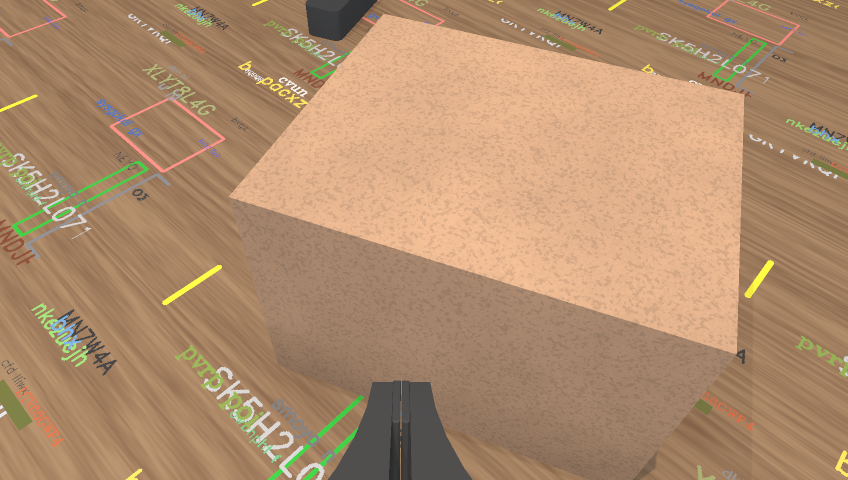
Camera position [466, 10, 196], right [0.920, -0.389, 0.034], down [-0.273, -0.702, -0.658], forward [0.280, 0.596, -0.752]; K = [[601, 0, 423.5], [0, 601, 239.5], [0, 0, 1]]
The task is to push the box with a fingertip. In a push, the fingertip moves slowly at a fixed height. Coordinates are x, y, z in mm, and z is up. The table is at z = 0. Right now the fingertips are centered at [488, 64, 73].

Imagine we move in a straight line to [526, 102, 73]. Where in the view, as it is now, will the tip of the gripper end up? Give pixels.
[479, 239]

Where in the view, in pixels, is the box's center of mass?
[496, 238]

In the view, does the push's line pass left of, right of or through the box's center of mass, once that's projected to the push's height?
Through it

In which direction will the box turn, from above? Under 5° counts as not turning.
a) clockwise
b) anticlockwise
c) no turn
c

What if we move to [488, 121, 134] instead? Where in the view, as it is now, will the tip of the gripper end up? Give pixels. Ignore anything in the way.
[297, 21]

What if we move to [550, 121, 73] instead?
[523, 173]

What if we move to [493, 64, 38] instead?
[418, 462]

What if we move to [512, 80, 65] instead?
[467, 334]

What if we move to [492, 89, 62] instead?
[379, 339]

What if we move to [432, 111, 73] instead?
[114, 320]

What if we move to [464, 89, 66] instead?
[271, 365]
